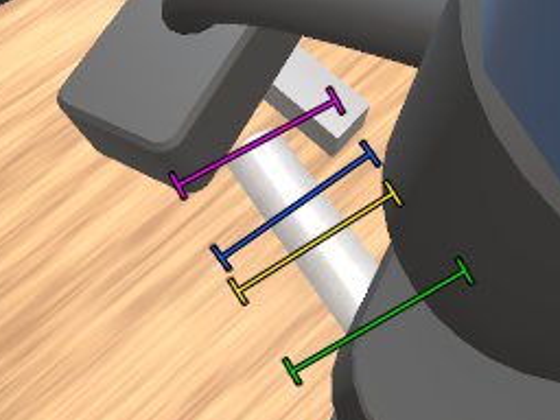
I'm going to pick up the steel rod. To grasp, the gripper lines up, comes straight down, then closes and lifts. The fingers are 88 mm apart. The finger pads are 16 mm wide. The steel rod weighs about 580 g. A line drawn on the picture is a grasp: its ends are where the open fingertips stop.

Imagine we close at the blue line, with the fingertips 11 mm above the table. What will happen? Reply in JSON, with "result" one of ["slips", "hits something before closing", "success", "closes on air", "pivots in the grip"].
{"result": "success"}
